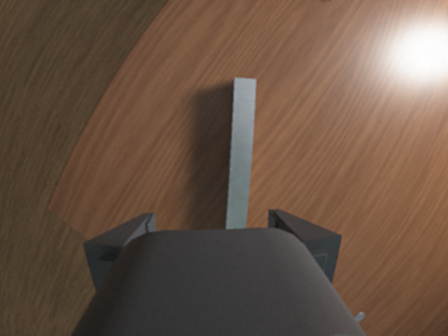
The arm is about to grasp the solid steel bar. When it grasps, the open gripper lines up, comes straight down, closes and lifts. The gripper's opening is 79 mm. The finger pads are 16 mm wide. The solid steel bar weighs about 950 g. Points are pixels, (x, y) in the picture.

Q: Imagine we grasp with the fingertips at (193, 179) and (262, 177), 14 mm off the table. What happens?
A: It's held firmly, and lifts cleanly.
